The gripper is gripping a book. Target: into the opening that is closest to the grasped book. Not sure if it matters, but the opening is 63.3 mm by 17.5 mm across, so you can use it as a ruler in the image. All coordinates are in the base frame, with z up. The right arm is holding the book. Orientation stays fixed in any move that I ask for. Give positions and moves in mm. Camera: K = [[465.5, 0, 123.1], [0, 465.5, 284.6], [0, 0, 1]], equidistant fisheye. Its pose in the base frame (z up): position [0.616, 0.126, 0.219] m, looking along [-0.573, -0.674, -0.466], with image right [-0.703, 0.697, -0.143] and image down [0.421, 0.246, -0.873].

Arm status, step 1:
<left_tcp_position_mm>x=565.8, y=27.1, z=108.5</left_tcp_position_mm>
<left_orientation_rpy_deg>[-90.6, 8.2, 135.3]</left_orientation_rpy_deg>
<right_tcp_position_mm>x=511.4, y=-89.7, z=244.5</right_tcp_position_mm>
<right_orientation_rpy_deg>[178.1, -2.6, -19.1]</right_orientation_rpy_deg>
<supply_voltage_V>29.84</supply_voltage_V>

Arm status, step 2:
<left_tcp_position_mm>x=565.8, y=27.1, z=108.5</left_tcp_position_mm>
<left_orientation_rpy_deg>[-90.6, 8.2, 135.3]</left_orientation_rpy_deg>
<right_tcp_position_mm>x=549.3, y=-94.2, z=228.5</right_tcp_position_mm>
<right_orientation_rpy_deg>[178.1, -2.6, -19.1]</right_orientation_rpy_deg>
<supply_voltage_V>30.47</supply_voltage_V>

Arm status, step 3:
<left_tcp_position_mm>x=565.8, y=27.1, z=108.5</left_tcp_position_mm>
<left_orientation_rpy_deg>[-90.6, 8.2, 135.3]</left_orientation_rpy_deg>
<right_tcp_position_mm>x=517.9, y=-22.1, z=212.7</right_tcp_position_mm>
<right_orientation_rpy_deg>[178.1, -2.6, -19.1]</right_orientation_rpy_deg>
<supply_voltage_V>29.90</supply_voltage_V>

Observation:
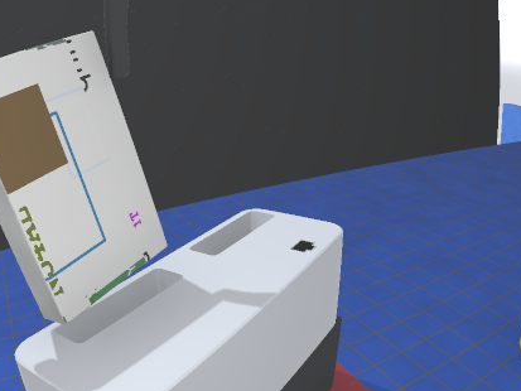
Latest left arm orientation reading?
[-90.6, 8.2, 135.3]
